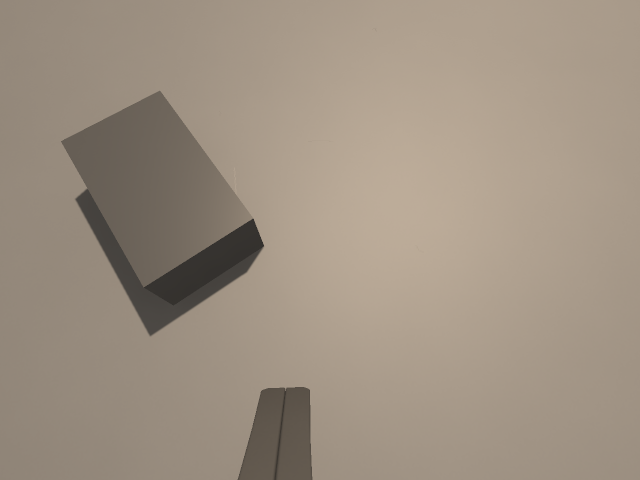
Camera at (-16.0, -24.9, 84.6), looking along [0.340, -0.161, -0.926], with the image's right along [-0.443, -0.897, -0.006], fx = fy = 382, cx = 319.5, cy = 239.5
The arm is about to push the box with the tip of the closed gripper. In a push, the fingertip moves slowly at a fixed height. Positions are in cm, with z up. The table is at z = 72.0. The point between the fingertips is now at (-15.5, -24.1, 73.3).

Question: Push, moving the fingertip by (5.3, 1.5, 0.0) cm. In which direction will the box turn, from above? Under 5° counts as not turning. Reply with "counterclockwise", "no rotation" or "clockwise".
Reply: clockwise
